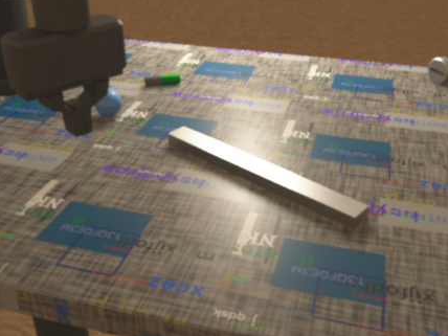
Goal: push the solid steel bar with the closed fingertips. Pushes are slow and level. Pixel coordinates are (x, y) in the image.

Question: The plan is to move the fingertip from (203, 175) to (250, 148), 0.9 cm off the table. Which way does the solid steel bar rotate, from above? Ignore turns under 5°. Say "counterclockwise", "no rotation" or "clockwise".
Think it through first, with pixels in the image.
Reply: In the image, it goes mostly right.
The center of mass is at (256, 171).
The push's line passes above the center of mass.
Pushing right, above the center of mass, turns it clockwise.
Answer: clockwise
